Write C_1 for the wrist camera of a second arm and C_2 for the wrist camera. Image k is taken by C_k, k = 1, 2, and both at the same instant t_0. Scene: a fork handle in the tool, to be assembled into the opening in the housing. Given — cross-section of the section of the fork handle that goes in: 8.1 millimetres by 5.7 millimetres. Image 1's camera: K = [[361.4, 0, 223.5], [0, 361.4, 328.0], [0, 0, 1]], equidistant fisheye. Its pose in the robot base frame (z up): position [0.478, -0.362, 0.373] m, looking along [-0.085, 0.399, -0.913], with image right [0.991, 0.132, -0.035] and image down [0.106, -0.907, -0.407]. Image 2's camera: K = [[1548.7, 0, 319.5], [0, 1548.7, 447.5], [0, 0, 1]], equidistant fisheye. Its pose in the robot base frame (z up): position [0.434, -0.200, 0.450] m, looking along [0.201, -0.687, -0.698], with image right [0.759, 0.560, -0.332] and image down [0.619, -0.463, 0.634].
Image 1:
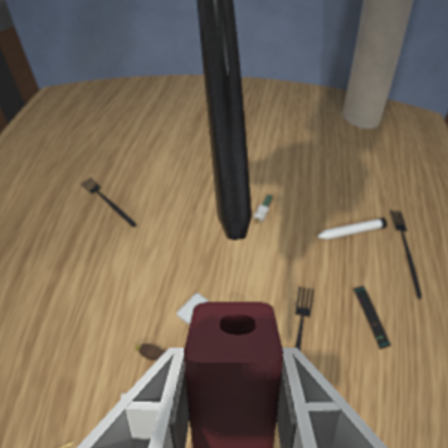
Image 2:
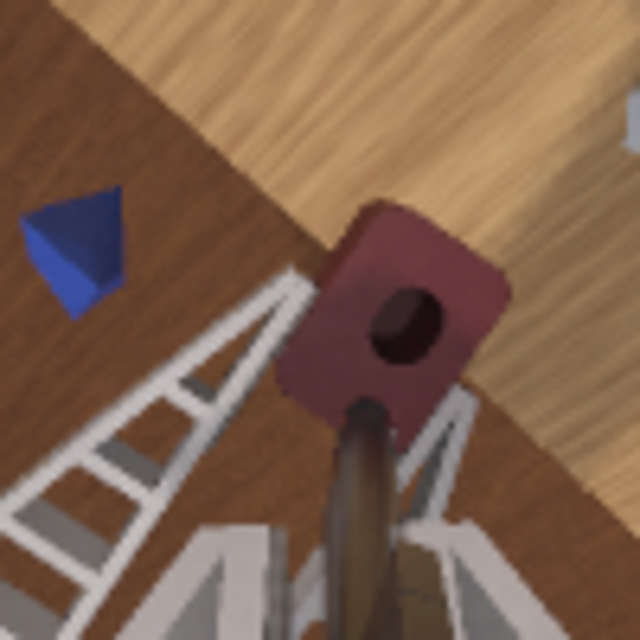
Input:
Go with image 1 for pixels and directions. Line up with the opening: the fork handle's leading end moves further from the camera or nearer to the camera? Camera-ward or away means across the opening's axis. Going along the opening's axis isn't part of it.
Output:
Further
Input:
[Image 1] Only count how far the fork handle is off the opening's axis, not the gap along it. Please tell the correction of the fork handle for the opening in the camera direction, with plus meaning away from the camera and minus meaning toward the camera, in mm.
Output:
+11.7 mm
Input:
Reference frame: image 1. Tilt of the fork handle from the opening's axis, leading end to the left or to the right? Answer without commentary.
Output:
Right
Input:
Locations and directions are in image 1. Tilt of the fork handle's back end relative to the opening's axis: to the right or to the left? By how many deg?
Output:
Left, 4°
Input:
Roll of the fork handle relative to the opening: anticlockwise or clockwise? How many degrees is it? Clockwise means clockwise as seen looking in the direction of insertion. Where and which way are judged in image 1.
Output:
Anticlockwise, 17°
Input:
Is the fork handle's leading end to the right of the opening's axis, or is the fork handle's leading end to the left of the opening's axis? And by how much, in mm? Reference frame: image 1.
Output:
Left, 0.4 mm
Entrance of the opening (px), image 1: (237, 323)
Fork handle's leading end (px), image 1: (236, 236)
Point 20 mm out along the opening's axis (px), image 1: (238, 242)
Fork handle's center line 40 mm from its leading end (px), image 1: (217, 24)
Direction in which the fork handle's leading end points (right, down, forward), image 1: [0.09, 0.88, 0.47]
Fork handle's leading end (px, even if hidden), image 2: (363, 427)
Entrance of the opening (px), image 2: (407, 326)
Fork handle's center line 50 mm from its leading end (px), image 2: (361, 502)
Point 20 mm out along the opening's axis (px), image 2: (421, 344)
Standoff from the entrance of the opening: 24.3 mm
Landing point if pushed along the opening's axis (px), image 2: (353, 396)
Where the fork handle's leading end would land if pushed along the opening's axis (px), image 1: (235, 349)
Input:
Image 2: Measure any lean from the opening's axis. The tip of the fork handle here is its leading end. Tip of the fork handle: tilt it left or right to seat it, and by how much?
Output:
Left by 3°
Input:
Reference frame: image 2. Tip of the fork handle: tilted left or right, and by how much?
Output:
Right by 3°
